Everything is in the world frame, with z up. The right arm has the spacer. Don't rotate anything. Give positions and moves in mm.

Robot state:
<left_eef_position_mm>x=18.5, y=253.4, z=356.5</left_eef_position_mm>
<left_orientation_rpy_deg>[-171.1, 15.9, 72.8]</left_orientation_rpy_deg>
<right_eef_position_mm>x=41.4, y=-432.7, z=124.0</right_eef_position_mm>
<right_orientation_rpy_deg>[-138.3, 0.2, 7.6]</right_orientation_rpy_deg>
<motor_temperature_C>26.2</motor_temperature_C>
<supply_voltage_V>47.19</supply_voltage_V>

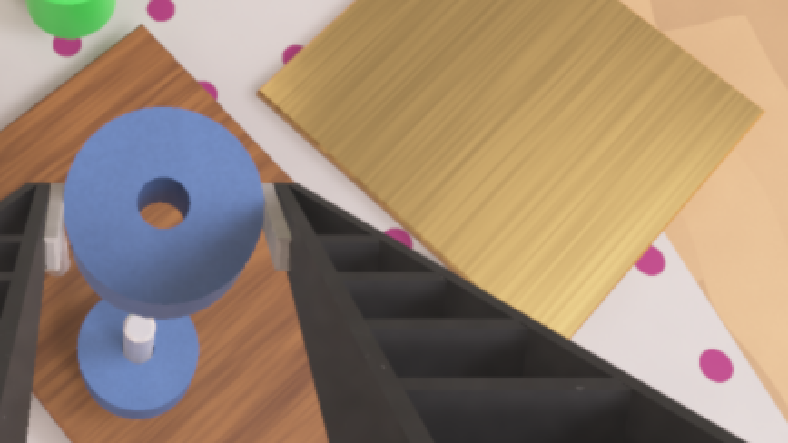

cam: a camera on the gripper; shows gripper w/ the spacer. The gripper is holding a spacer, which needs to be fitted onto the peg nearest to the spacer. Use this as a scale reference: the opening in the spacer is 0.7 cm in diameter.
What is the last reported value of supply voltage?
47.19 V
